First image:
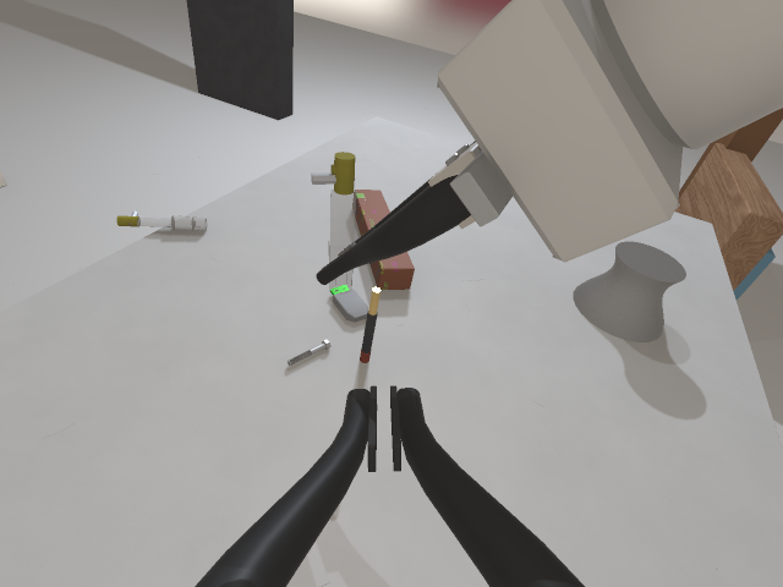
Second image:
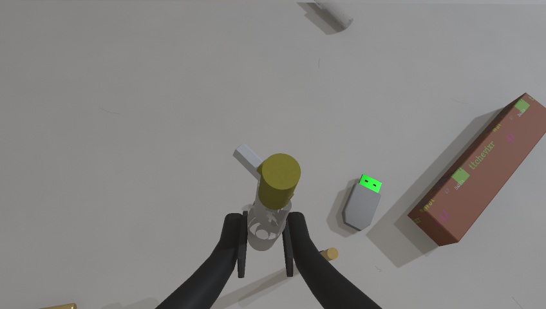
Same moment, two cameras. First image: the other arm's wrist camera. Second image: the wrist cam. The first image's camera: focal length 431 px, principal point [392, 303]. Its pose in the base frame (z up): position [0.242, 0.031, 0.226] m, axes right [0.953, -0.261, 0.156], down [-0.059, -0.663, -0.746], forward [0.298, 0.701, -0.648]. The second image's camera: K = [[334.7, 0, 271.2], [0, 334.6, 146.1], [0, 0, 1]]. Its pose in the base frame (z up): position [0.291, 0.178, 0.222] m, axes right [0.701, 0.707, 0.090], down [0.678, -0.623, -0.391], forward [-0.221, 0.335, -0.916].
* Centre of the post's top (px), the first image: [376, 289]
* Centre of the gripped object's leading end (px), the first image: [340, 287]
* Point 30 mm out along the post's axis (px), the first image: [383, 248]
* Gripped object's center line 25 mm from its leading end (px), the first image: [342, 246]
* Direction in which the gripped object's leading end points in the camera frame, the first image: [-0.10, 0.77, 0.63]
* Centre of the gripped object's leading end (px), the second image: [261, 236]
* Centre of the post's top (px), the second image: [332, 253]
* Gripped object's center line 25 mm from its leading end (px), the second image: [266, 220]
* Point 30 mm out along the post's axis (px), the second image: [353, 245]
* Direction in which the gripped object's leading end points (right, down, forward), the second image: [-0.09, 0.45, 0.89]
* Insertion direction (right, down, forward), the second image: [-0.09, 0.39, 0.92]
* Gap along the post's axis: 21.0 mm
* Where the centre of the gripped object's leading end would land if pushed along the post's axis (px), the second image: [258, 243]
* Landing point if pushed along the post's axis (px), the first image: [337, 317]

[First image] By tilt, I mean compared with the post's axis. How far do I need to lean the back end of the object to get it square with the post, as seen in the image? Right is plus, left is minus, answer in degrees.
3°

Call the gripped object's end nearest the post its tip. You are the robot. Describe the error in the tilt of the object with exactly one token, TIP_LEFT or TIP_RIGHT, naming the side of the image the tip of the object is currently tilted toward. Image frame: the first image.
TIP_RIGHT

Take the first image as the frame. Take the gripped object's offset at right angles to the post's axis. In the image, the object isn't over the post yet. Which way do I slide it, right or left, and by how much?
Right, 19.6 mm

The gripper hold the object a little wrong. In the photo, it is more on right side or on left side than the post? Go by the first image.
Left side

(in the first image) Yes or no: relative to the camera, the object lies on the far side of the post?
No

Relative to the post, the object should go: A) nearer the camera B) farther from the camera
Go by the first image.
B

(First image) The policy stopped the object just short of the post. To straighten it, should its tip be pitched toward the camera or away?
Its tip should be pitched away from the camera.

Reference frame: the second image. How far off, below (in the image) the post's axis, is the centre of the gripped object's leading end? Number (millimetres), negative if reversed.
-4.1

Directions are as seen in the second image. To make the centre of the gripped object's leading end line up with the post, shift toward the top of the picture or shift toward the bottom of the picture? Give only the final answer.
Down
